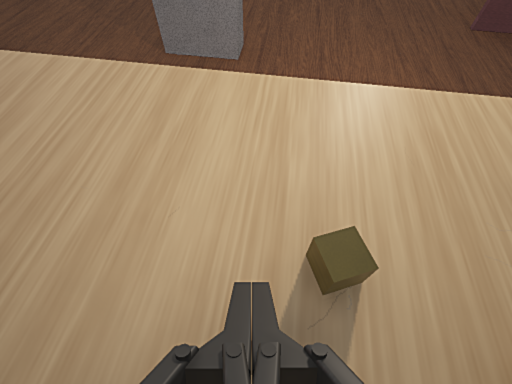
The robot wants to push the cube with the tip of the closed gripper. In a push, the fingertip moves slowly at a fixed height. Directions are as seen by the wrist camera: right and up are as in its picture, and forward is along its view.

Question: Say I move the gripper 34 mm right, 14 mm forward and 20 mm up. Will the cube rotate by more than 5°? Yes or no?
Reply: Yes

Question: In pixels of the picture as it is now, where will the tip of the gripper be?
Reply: [321, 251]

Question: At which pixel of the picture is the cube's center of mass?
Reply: [338, 260]

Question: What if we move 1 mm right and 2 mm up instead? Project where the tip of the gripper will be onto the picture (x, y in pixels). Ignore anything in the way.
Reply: [254, 299]

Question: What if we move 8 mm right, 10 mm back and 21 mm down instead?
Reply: [271, 365]

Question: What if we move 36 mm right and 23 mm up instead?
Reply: [332, 250]
